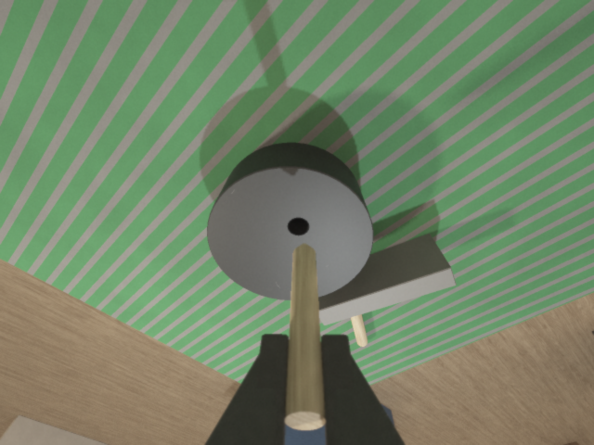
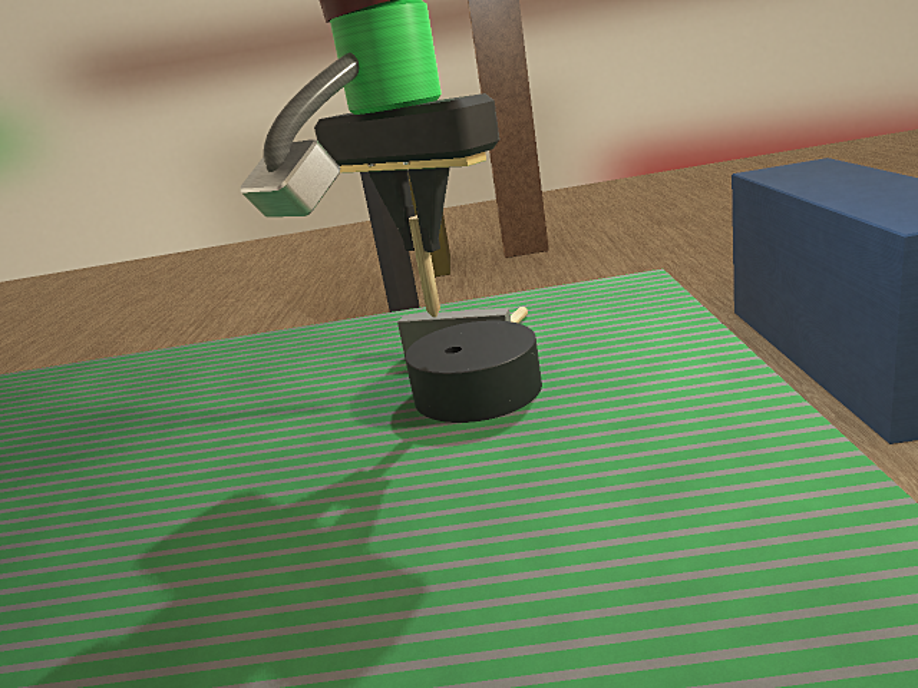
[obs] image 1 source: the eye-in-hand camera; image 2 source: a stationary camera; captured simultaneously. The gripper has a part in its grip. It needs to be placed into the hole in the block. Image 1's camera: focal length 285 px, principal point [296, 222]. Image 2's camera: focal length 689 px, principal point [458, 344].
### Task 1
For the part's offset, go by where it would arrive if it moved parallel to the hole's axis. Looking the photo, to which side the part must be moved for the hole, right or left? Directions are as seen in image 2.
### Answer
Right
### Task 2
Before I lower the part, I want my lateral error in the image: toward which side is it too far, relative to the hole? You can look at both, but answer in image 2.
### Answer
The left.
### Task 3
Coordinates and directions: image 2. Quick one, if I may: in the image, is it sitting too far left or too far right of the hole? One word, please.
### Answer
left
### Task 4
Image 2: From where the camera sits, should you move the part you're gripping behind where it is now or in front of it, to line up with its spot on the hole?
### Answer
Behind
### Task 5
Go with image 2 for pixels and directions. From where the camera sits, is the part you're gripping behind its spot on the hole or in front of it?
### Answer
In front
